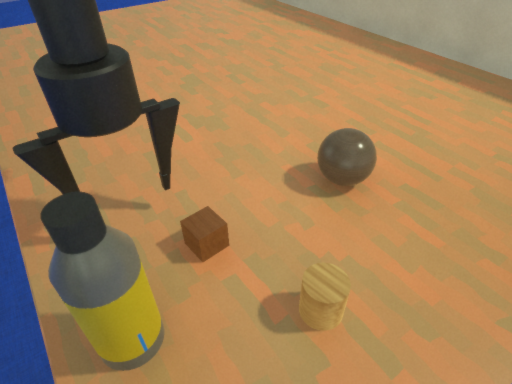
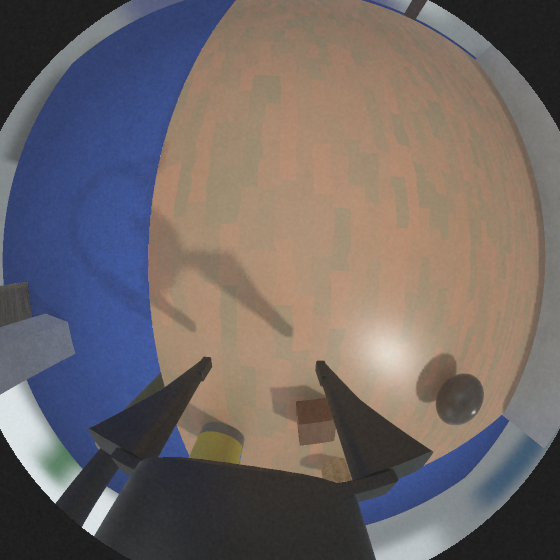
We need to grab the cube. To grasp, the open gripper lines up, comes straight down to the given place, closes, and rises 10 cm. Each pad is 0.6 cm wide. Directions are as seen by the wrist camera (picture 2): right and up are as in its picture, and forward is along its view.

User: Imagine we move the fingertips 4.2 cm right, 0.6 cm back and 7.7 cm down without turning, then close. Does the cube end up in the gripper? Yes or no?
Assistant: No

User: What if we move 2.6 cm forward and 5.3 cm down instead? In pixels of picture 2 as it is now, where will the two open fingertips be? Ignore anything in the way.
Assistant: (226, 401) and (307, 403)

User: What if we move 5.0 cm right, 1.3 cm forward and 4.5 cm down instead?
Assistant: (280, 404) and (364, 398)
